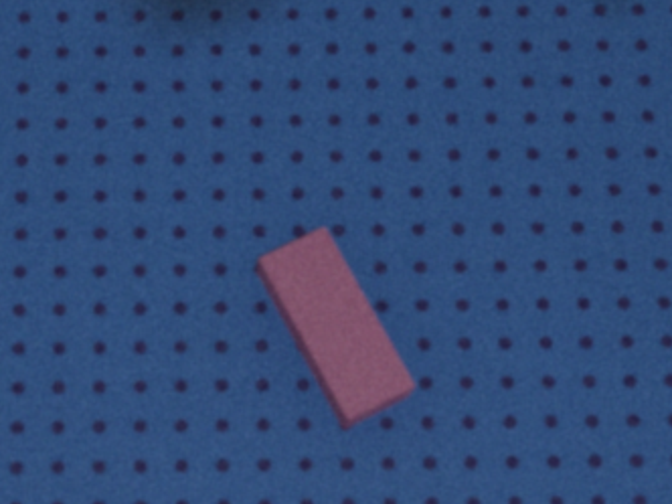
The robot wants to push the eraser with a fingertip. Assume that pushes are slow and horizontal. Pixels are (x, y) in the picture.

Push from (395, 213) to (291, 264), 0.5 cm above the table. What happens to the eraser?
It slides, and turns counterclockwise by about 25° (seen from above).
